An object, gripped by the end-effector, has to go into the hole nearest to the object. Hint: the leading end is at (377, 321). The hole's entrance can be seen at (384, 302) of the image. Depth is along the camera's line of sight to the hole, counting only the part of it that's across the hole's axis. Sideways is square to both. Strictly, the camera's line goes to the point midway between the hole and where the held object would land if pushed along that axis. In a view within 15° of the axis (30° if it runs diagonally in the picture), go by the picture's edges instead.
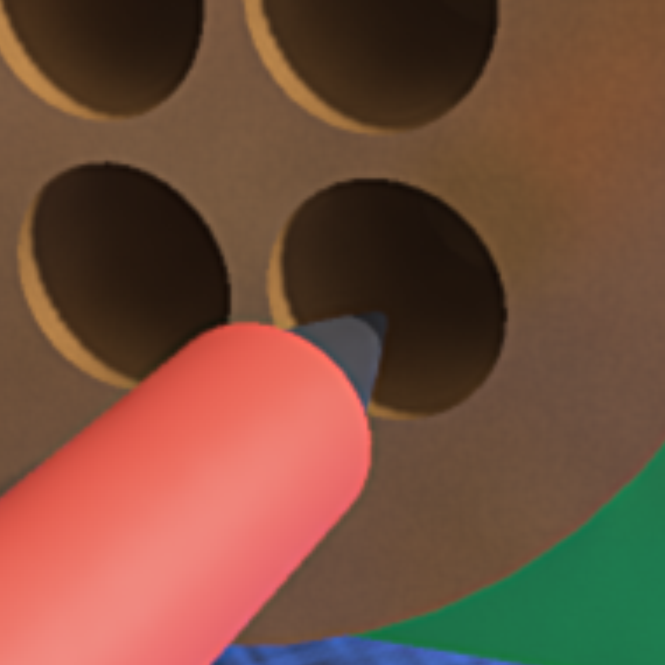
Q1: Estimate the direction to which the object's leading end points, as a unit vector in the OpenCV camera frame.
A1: [0.41, -0.43, 0.80]

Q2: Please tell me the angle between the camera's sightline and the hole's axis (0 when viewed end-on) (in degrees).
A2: 30°

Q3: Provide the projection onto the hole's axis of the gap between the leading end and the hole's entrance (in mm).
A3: 2.2 mm

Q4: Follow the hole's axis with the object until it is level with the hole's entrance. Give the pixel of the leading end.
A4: (386, 312)

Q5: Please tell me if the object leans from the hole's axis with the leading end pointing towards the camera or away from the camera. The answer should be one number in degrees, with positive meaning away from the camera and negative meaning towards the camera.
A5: 0

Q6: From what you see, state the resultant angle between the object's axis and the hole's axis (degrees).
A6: 0°
